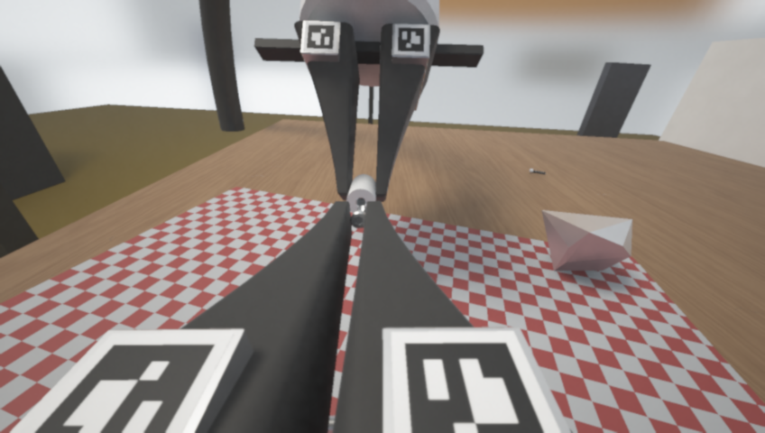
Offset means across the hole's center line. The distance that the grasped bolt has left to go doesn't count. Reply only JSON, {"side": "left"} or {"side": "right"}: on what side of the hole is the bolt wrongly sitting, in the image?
{"side": "right"}
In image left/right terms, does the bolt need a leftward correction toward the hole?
Yes
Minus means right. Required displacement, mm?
1.0 mm
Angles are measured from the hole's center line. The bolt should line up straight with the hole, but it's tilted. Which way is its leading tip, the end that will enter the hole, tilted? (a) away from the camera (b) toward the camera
a
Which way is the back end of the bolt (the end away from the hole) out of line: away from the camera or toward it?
Toward it
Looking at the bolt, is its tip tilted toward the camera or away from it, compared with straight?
away
